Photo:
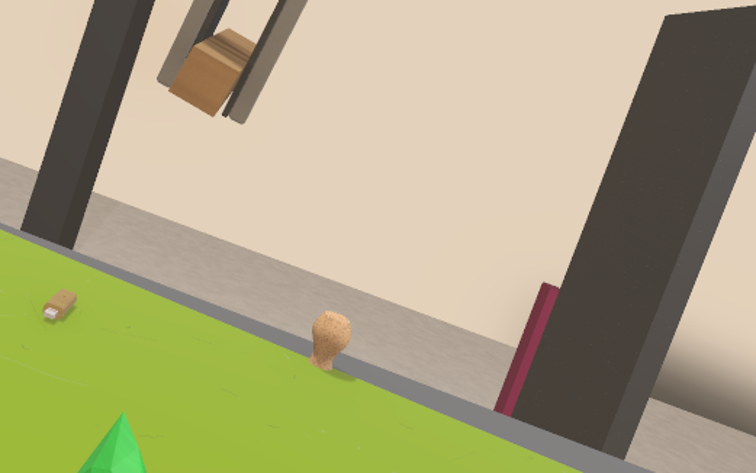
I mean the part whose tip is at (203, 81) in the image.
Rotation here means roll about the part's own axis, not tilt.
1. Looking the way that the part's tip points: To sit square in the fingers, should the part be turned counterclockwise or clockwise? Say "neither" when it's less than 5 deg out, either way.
neither
